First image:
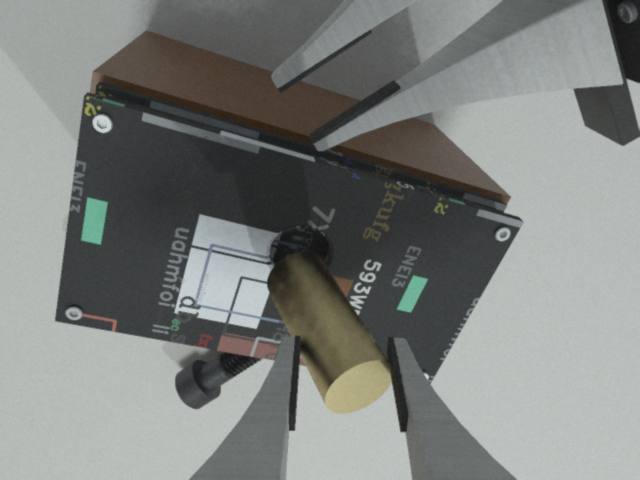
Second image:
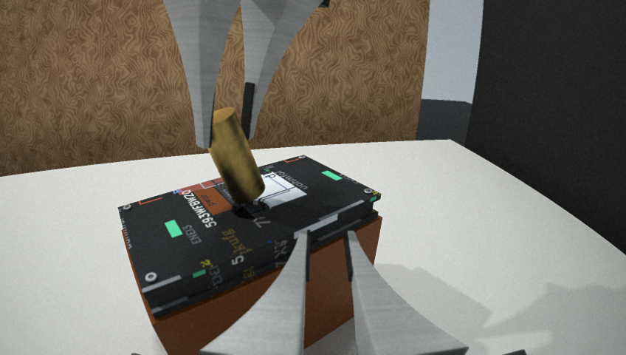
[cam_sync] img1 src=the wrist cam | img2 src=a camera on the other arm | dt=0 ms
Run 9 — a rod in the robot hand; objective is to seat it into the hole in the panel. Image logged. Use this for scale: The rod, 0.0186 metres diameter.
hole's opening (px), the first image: [300, 254]
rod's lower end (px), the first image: [296, 276]
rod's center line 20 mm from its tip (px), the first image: [322, 321]
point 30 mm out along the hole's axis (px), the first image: [309, 312]
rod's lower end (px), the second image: [248, 191]
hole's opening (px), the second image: [251, 207]
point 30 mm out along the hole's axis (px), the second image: [247, 153]
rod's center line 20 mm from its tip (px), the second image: [234, 159]
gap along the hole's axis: 8 mm
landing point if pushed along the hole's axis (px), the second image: [249, 204]
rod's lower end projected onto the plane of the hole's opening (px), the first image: [294, 263]
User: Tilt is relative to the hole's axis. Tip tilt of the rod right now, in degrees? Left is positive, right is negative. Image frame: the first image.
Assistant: +15°
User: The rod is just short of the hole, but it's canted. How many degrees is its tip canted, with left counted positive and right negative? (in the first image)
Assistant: +15°
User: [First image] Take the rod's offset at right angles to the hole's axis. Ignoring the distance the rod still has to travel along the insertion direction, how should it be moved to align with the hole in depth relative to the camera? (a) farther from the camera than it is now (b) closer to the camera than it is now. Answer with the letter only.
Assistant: b
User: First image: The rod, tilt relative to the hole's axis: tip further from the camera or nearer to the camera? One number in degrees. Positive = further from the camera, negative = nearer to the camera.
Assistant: -10
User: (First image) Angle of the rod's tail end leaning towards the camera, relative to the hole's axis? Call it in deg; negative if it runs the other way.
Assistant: -10
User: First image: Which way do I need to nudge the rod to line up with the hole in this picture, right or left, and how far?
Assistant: Right, 2 mm
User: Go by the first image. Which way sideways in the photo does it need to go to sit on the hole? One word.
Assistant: right
